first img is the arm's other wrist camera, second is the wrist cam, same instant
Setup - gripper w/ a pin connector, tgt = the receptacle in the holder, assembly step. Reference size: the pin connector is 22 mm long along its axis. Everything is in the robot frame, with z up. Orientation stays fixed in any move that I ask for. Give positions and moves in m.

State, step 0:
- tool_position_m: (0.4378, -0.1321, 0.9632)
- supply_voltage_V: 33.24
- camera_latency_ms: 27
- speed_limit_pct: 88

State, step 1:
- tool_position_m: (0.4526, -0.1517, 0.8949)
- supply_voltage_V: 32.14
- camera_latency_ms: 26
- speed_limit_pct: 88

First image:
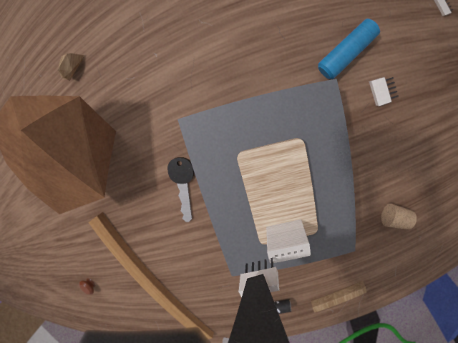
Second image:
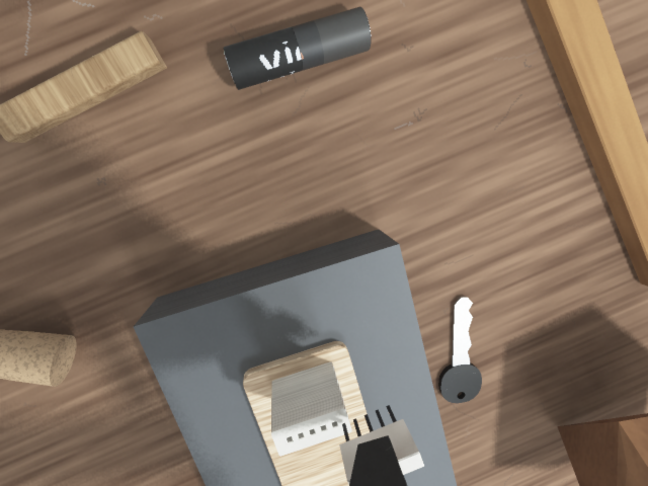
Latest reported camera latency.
26 ms
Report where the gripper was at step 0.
(0.4378, -0.1321, 0.9632)
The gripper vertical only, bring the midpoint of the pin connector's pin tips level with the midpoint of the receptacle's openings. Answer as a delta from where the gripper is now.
(0.0000, 0.0000, -0.0012)
